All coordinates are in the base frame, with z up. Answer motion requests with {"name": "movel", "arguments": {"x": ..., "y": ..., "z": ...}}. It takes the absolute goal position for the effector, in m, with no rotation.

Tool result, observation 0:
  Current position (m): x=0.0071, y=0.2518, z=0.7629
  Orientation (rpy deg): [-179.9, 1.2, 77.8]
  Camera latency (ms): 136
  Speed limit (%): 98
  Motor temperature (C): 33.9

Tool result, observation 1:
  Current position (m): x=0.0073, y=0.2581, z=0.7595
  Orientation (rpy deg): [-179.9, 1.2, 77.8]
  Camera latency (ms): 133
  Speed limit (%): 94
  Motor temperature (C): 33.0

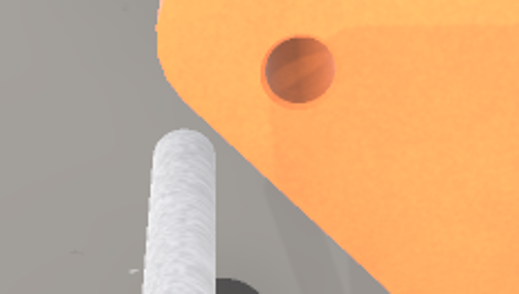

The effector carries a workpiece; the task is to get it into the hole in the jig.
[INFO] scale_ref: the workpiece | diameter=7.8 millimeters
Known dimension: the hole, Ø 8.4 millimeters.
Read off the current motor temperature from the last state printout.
33.0 C

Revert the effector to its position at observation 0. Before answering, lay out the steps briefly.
Now at x=0.0073, y=0.2581, z=0.7595
Move by x=-0.0002, y=-0.0063, z=0.0034
x: 0.0073 - 0.0002 = 0.0071
y: 0.2581 - 0.0063 = 0.2518
z: 0.7595 + 0.0034 = 0.7629
So: {"name": "movel", "arguments": {"x": 0.0071, "y": 0.2518, "z": 0.7629}}
